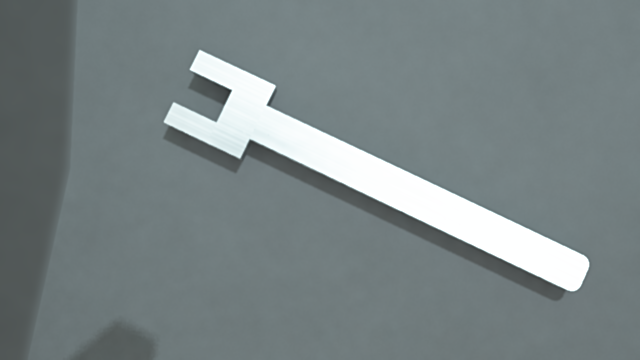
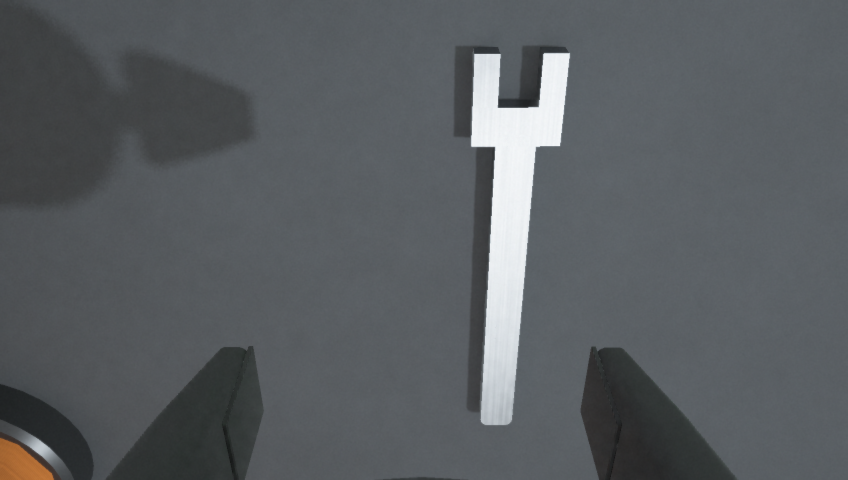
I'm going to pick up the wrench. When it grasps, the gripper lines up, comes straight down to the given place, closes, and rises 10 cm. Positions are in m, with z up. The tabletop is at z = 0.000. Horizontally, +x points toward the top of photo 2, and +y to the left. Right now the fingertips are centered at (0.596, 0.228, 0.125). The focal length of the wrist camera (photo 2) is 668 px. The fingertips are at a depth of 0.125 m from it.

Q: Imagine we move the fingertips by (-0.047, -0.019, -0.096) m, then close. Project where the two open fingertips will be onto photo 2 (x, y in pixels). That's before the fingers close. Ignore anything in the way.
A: (390, 289) and (565, 289)

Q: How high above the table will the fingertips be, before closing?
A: 0.028 m

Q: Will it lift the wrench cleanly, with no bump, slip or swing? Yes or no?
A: No
